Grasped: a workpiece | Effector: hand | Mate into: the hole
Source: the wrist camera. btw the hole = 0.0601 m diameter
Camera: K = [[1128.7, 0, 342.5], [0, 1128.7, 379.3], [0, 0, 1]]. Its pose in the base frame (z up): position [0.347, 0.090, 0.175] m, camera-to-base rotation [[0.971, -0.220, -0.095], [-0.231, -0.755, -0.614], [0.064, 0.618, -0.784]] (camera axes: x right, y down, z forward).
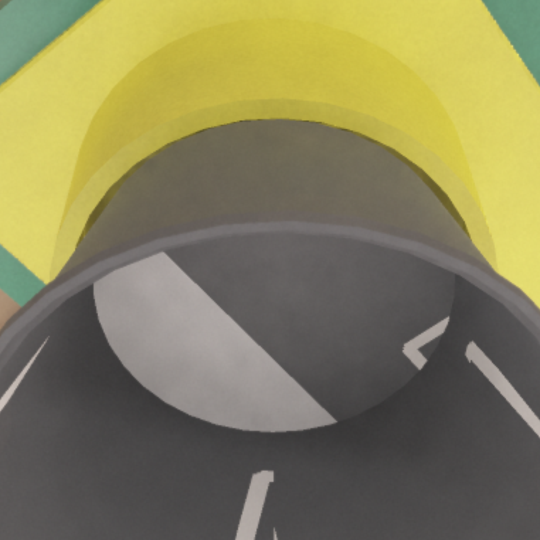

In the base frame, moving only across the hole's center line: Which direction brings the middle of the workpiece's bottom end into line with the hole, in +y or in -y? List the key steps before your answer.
Move right ≈ 0.1 mm, along [0.97, -0.24, 0.00]
Move away from the camera ≈ 3.4 mm, along [-0.24, -0.97, 0.00]
y: 0.1 × -0.24 + 3.4 × -0.97 = -3.3 mm
So: -y
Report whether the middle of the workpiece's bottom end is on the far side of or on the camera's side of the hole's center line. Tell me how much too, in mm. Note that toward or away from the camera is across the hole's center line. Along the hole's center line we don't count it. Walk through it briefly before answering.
Leading end at [276, 291], hole at [277, 307]
Gap along the axis ≈ 0.9 mm
Pushed straight in, it lands at [276, 288]
Its miss has a component of 19.4 px towards the camera
Scale that way ≈ 5.68 px/mm
Offset = 19.4 / 5.68 = 3.4 mm
So: 3.4 mm to the camera's side
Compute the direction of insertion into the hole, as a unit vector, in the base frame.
[0.00, 0.00, -1.00]
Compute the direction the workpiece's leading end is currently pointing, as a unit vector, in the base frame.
[0.00, 0.00, -1.00]
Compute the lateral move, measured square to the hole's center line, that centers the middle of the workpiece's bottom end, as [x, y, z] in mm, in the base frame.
[-0.7, -3.3, 0.0]
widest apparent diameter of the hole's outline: 410 px
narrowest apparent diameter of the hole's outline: 339 px
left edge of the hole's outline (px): [71, 313]
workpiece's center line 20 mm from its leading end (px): [278, 377]
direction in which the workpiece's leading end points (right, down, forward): [-0.06, -0.62, 0.78]
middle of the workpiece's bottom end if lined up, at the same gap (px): [277, 311]
